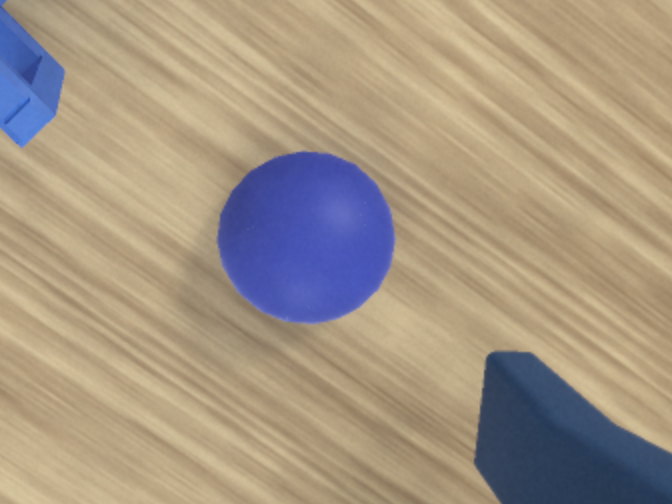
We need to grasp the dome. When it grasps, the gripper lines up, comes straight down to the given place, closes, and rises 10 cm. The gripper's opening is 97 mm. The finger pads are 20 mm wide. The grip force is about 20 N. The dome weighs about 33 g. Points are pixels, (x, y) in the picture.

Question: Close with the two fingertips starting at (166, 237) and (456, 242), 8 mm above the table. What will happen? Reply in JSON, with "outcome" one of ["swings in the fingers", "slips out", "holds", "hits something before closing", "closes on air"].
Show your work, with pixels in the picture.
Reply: Way in: clear.
The fingers overlap it by 22 mm from their tips.
Width at the pads: 56 mm
Once gripped, the pads press on it about 15° from head-on.
Weight: about 33 g
Center of mass: (311, 246), 1 mm horizontally from the middle of where it's gripped
The pads can hold that.
Answer: {"outcome": "holds"}
